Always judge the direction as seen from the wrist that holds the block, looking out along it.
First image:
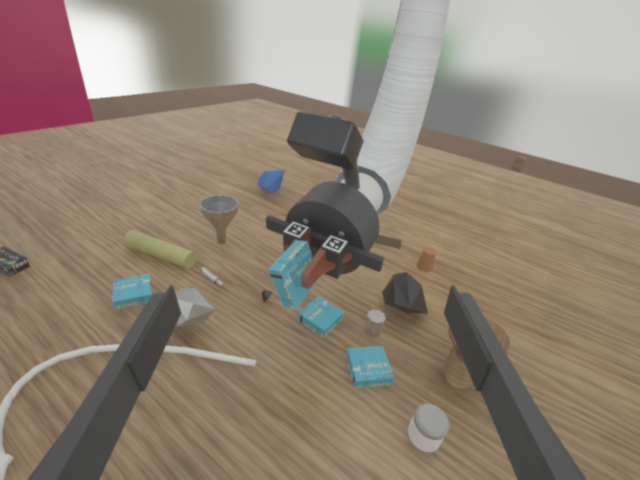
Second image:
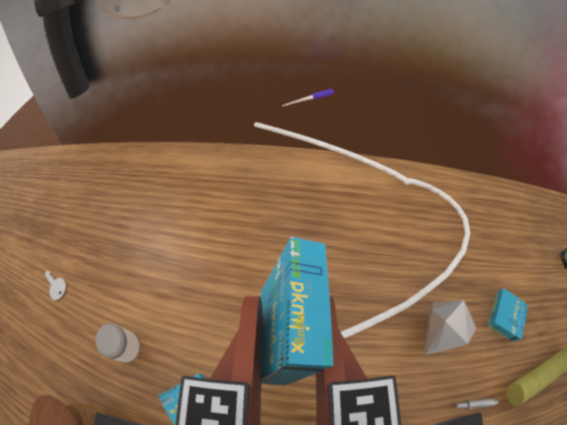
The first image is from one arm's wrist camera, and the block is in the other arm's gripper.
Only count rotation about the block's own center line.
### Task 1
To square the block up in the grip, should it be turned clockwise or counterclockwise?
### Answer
Counterclockwise
